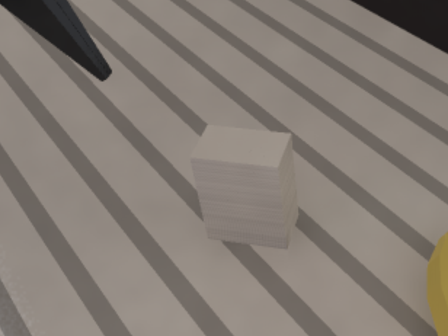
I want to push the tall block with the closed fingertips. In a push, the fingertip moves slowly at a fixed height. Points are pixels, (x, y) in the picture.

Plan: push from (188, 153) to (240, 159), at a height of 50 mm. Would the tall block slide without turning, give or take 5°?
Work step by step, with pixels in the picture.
In the picture, it goes mostly right.
The center of mass is at (247, 188). Projected to the push's height, it's at (246, 175).
The push's line passes above the center of mass.
Pushing right, above the center of mass, turns it clockwise.
Answer: No
